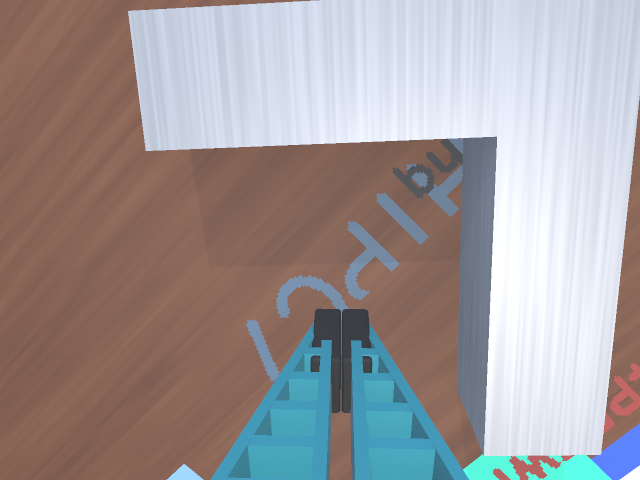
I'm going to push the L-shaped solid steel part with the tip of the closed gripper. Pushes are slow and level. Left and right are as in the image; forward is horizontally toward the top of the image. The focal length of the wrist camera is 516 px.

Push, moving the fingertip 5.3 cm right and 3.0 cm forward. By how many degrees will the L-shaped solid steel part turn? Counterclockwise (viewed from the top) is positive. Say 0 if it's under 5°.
32
